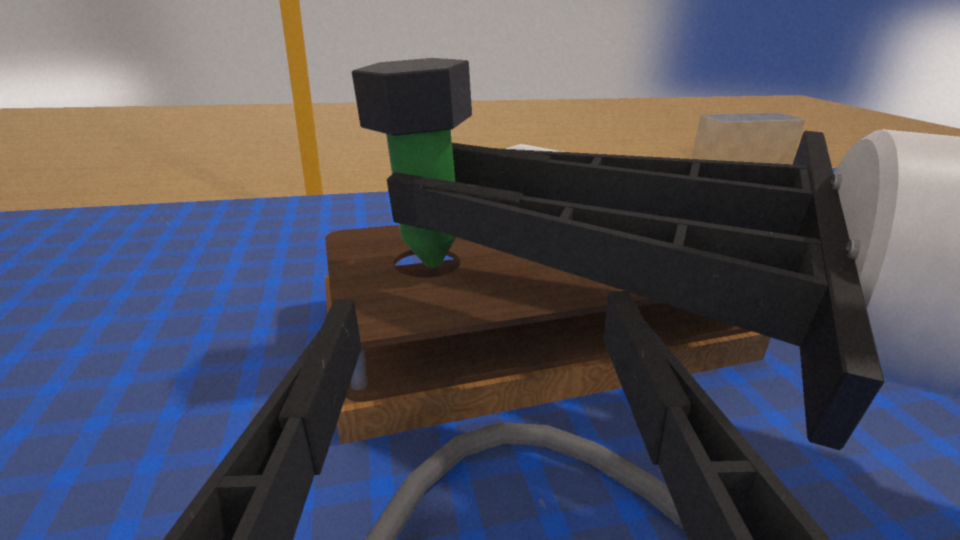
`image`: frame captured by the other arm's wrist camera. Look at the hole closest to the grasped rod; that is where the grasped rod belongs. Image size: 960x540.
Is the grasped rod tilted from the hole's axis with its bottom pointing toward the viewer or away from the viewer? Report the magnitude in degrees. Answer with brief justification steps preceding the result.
If it were straight, the grasped rod would be seen about 63° from end-on
It's seen about 63° from end-on
Its rear end leans 63 - 63 = 0°
Answer: 0 deg

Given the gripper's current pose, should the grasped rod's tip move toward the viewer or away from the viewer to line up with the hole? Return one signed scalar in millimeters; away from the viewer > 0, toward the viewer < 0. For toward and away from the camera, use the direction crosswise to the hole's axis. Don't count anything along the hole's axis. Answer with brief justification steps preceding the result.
Bottom at [433, 264], hole at [427, 261]
Gap along the axis ≈ 2.8 mm
Pushed straight in, it lands at [433, 271]
Its miss has a component of 9.4 px toward the viewer
Scale that way ≈ 1.22 px/mm
Offset = 9.4 / 1.22 = 7.7 mm
Answer: 7.7

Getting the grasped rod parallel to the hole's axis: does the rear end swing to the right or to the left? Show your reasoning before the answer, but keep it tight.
Bottom at [433, 264]
50 mm back along its center line: [417, 124]
If it were straight, that would be at [430, 123]
The difference has a component of 12.6 px to the left
At about 3.17 px/mm, that's 12.6 / 3.17 = 4.0 mm
Its rear end leans asin(4.0 / 50) = 5° that way, so its bottom points to the right
Answer: right

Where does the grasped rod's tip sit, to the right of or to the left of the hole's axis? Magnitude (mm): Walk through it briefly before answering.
Bottom at [433, 264], hole at [427, 261]
Gap along the axis ≈ 2.8 mm
Pushed straight in, it lands at [433, 271]
Its miss has a component of 6.2 px to the right
Scale that way ≈ 2.71 px/mm
Offset = 6.2 / 2.71 = 2.3 mm
Answer: 2.3 mm right

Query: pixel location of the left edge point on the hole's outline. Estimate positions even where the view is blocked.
[393, 262]

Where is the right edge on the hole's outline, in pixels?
[460, 261]

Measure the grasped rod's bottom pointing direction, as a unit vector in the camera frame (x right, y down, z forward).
[0.06, 0.88, 0.47]

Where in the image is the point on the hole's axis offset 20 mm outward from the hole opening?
[425, 212]
